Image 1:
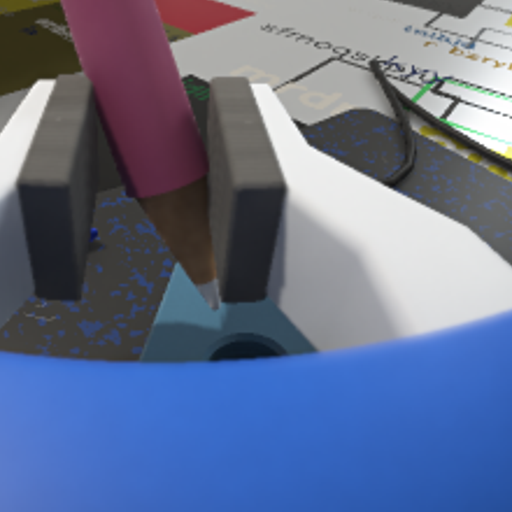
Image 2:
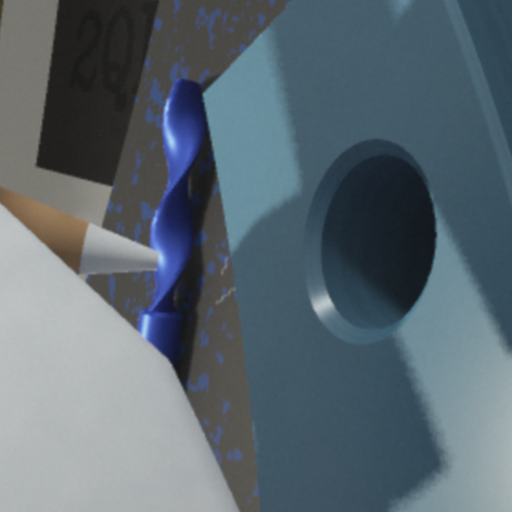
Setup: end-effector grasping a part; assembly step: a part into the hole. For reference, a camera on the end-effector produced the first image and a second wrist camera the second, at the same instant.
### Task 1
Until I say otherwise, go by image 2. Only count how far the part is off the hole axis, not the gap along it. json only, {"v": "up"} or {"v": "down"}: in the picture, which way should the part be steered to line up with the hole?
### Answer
{"v": "up"}
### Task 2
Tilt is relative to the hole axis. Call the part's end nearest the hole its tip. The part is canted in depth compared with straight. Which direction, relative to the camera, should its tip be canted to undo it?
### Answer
Away from the camera
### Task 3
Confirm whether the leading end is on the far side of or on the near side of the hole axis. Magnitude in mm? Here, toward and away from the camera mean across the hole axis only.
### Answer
7.4 mm to the far side
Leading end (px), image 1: (216, 308)
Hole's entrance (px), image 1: (246, 366)
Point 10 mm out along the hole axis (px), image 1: (253, 340)
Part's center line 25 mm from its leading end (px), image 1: (173, 192)
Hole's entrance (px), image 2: (365, 241)
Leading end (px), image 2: (158, 261)
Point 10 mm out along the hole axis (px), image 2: (283, 235)
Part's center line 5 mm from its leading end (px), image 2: (104, 252)
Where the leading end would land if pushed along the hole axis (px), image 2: (313, 271)
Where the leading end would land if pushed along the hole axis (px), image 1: (208, 359)
